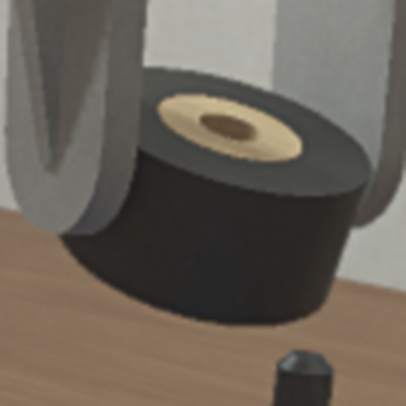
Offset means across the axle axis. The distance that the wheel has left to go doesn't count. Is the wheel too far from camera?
Yes
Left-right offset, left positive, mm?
15.5 mm
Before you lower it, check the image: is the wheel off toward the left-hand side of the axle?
Yes
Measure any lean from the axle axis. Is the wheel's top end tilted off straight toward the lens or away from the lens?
Toward the lens, 14 degrees.
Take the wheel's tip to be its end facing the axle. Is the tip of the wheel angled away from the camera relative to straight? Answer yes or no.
yes
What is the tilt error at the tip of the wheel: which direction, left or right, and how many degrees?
Left, 10°
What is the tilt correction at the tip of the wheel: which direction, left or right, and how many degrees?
Right, 10°
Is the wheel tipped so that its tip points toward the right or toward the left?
Its tip points toward the left.
